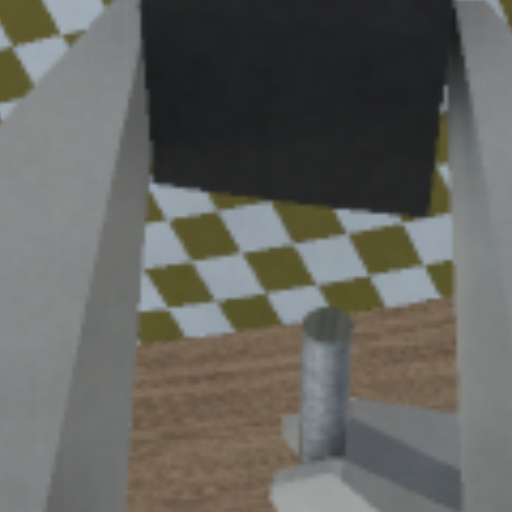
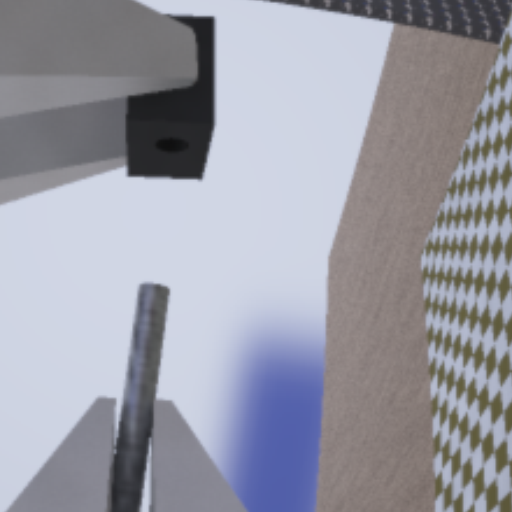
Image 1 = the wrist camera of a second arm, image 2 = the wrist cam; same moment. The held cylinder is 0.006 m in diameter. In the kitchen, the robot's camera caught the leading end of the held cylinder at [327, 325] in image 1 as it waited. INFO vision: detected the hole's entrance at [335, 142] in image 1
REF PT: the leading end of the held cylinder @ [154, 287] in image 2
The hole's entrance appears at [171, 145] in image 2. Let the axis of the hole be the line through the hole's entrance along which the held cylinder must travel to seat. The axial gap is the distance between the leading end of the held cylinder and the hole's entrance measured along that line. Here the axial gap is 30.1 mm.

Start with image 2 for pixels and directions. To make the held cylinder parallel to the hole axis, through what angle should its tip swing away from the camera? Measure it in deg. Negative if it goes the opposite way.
-1

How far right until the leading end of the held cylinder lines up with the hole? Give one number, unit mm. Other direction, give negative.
+2.5

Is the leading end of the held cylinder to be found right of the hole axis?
No

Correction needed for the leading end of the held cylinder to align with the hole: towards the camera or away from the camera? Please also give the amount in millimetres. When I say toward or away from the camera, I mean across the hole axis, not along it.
Away, 0.6 mm

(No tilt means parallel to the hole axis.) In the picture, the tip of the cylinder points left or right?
right

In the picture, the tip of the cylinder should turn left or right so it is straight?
left
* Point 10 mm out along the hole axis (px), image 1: [331, 203]
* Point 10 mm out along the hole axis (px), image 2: [170, 190]
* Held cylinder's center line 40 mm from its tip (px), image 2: [125, 500]
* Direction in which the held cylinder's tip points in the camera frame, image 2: [0.13, -0.92, 0.36]
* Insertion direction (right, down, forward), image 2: [0.03, -0.94, 0.35]
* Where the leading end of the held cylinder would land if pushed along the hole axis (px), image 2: [159, 143]
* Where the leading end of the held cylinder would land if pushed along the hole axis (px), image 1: [337, 160]

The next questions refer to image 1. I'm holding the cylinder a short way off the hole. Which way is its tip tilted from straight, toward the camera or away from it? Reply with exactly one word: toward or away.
away

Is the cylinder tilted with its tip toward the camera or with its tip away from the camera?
It's tilted 6° with its tip away from the camera.
